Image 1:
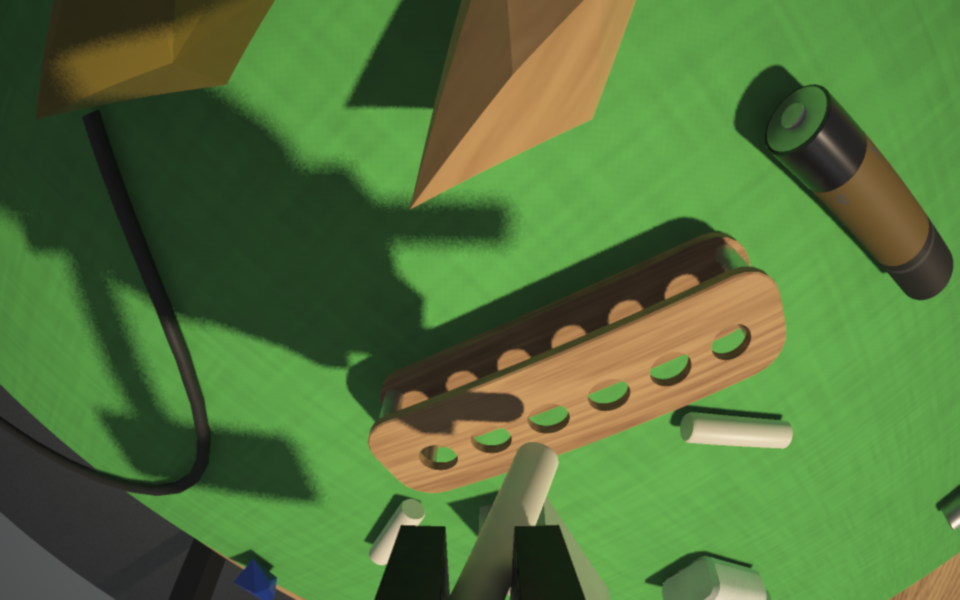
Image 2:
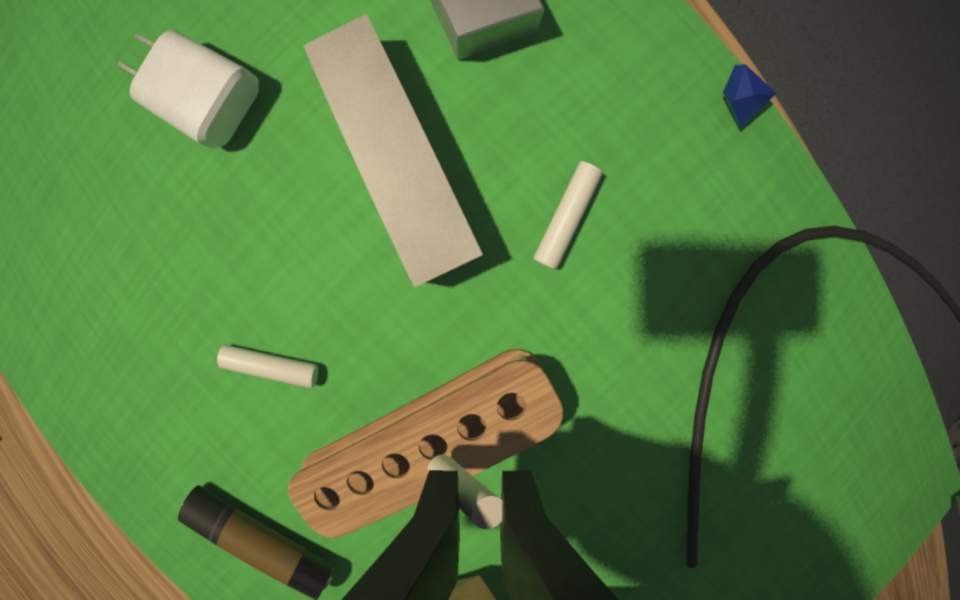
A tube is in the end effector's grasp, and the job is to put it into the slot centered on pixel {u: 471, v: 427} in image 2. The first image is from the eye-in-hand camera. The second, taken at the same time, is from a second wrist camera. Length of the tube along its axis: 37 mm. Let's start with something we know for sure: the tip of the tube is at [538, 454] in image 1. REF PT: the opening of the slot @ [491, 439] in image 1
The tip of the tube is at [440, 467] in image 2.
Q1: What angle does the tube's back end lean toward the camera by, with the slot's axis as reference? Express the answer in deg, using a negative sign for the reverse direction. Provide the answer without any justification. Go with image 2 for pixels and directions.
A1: 8
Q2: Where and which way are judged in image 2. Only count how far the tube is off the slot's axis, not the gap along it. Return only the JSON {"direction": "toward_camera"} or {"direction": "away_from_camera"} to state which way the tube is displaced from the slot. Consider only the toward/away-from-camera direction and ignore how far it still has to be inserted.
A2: {"direction": "away_from_camera"}
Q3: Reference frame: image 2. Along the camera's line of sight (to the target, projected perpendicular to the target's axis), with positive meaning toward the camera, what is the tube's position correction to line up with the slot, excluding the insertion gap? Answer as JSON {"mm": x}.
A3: {"mm": 9}
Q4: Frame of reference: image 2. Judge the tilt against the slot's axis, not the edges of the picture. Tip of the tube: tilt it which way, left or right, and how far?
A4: 20° to the right
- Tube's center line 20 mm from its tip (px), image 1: [504, 537]
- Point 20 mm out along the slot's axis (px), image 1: [490, 510]
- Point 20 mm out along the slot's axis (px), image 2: [472, 452]
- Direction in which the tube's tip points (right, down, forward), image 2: [-0.38, 0.01, 0.93]
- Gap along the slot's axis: 12 mm
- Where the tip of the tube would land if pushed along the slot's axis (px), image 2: [442, 452]
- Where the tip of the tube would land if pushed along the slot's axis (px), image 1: [535, 414]
